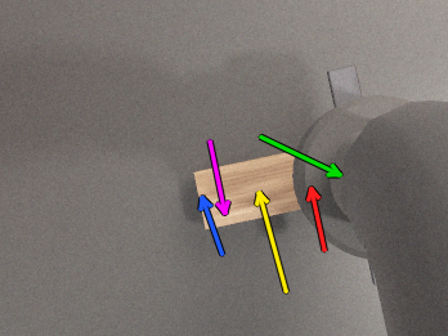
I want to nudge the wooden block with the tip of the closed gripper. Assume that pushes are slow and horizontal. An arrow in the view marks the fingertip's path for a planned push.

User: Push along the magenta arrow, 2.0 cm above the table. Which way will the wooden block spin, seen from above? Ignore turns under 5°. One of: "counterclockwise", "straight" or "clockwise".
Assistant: counterclockwise
